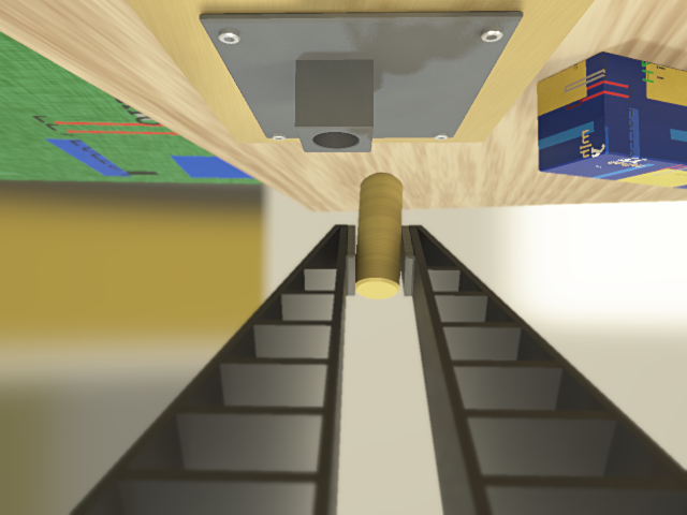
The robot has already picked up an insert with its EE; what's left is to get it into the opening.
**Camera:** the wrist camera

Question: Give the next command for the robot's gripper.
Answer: Swing the insert's tail end 3° to the right and 16° further from the camera, pivoting on its leading end. Move the insert 12.3 mm to the left. Then guide it straight in.

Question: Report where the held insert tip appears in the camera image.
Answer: (381, 185)

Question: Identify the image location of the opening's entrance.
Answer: (335, 141)

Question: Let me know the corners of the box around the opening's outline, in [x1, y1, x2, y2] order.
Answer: [312, 132, 358, 149]

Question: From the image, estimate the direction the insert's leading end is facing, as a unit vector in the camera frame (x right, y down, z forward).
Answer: [0.06, -0.93, 0.35]

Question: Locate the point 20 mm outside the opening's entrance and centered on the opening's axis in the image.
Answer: (335, 214)

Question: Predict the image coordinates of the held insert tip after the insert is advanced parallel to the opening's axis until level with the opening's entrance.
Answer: (381, 140)

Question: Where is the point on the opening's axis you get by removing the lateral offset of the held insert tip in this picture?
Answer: (335, 186)
